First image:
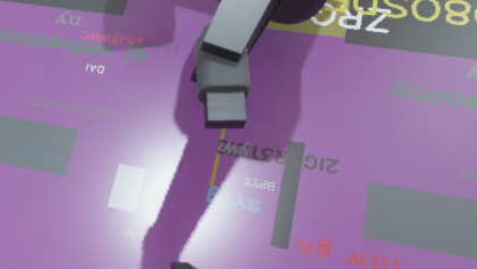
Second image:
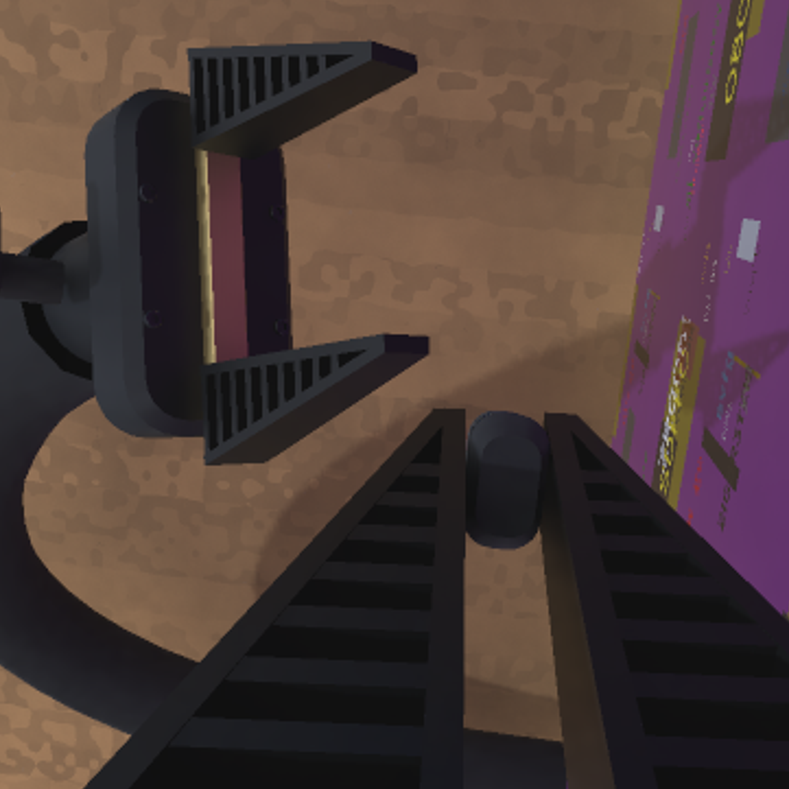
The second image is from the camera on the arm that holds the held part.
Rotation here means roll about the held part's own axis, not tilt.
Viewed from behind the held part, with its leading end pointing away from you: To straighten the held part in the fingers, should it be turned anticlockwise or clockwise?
Anticlockwise

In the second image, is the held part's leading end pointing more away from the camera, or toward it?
Away

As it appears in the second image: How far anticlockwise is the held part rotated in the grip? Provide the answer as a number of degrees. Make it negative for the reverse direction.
-4

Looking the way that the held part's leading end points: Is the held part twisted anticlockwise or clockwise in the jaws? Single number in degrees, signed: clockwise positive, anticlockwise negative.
4
